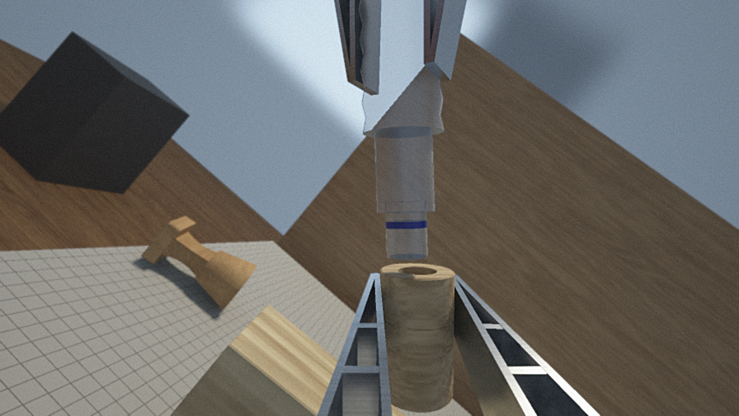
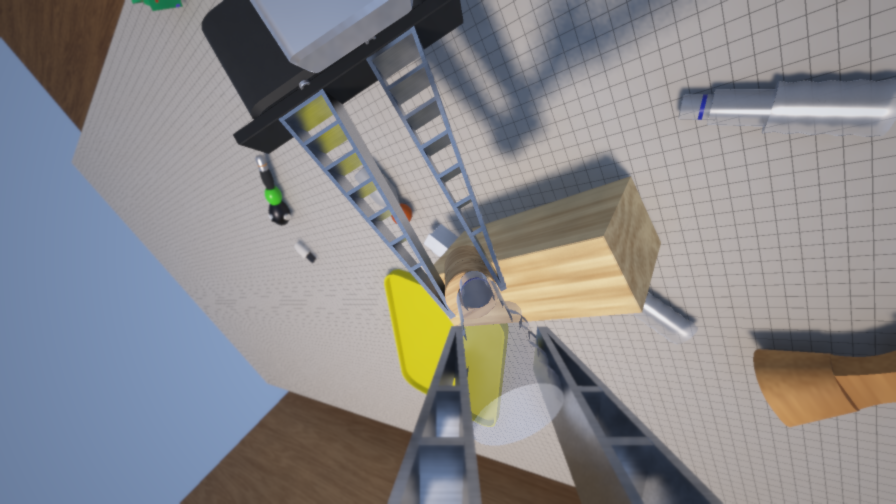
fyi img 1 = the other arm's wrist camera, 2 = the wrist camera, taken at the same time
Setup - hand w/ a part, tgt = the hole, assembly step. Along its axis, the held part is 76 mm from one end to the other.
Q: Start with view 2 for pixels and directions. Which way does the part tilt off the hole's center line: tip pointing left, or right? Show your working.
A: Tip at (473, 283)
50 mm back along its center line: (495, 349)
If it were straight, that would be at (487, 351)
The difference has a component of 8.3 px right
At about 3.57 px/mm, that's 8.3 / 3.57 = 2.3 mm
Its rear end leans asin(2.3 / 50) = 3° that way, so its tip points left
=> Left
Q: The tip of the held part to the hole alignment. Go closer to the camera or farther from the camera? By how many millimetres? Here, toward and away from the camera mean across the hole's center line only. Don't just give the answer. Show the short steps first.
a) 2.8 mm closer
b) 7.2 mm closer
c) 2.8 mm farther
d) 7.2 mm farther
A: View 2: tip at (473, 283), hole at (471, 295)
View 1: tip at (407, 256), hole at (416, 270)
Let g be the gap along the axis, d the offset away from view 2's camera, and s the offset to the right in view 2
s ≈ 1.6 mm
In view 2 it looks -4.4 mm out along the axis: 0.41 g + 0.91 d - 0.01 s = -4.4
In view 1 it looks 3.8 mm out along the axis: 0.98 g + 0.2 d + 0.04 s = 3.8
Solving: g = 5.3 mm, d = -7.2 mm
=> d
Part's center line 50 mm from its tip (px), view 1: (401, 83)
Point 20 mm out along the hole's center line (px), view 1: (417, 205)
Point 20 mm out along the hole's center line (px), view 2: (475, 317)
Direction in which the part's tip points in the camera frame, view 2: [-0.06, -0.29, 0.96]
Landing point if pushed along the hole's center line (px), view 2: (472, 279)
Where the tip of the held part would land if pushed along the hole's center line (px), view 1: (406, 274)
